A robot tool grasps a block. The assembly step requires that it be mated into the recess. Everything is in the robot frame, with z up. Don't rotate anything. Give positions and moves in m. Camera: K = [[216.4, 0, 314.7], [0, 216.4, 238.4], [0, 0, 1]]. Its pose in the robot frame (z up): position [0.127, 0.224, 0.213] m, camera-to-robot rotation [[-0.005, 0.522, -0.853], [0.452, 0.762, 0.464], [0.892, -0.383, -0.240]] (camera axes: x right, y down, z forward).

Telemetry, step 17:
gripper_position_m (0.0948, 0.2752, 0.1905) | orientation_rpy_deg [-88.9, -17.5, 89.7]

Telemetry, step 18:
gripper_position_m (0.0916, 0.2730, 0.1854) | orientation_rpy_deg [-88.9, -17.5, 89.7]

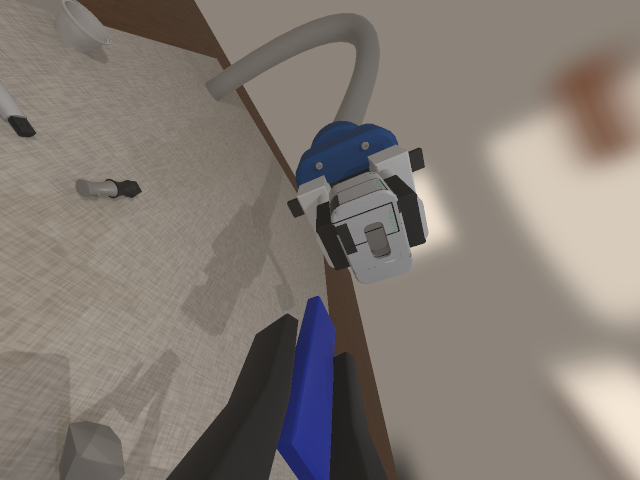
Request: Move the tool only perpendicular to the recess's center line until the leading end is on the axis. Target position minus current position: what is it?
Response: (0.0005, -0.0027, 0.0265)
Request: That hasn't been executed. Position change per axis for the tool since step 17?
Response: (-0.0032, -0.0022, -0.0051)
